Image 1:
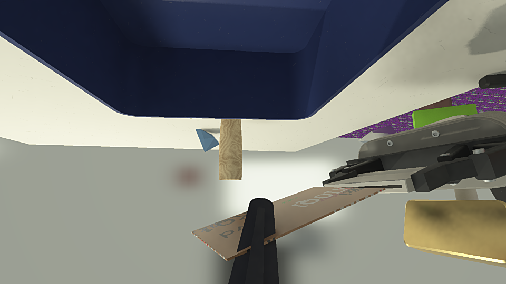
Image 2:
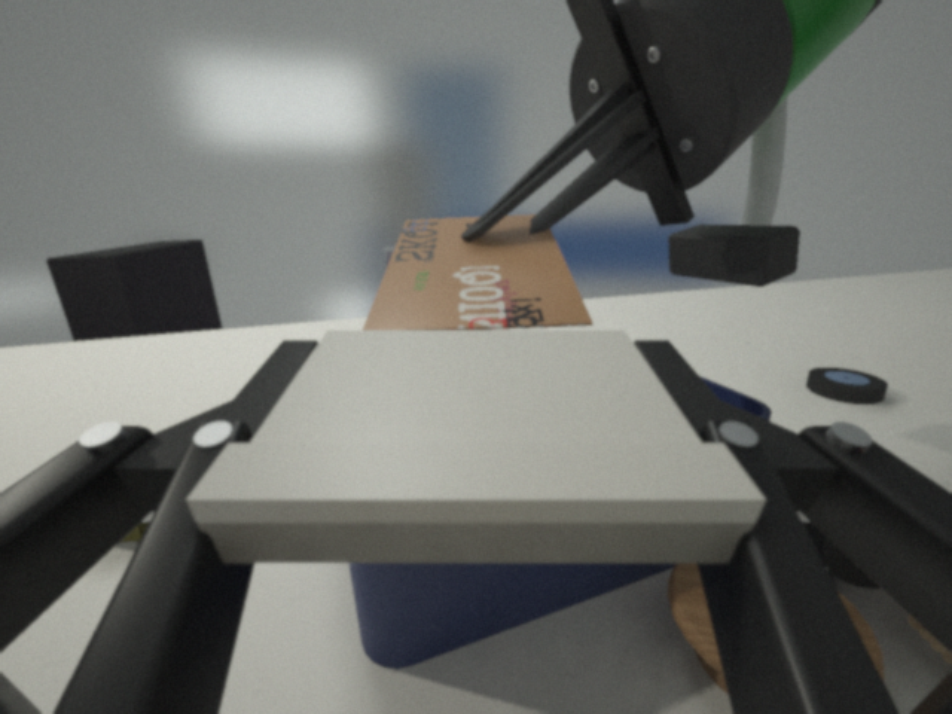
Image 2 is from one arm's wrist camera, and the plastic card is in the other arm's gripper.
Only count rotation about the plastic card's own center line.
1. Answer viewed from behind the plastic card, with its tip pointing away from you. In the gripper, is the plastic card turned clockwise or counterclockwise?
counterclockwise
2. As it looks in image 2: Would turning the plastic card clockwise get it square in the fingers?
no
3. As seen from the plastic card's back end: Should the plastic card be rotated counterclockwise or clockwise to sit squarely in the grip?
clockwise
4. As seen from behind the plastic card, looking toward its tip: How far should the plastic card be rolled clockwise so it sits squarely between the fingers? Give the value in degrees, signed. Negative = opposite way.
30.1
